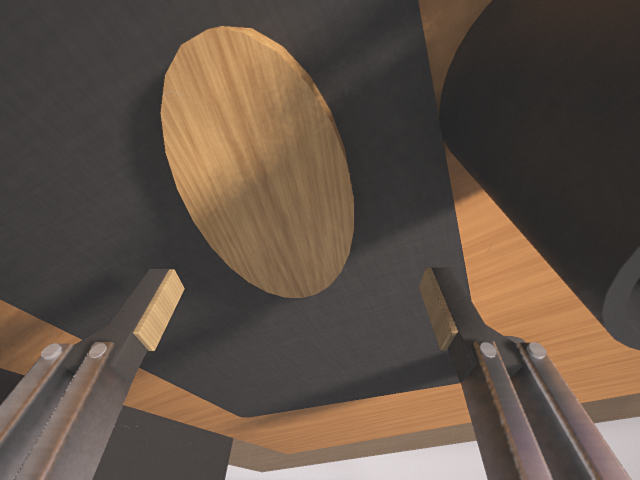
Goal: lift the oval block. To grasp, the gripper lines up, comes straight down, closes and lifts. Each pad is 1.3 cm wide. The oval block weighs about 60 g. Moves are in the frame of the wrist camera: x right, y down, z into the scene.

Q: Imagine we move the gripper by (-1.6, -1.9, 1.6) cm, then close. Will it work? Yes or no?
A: Yes
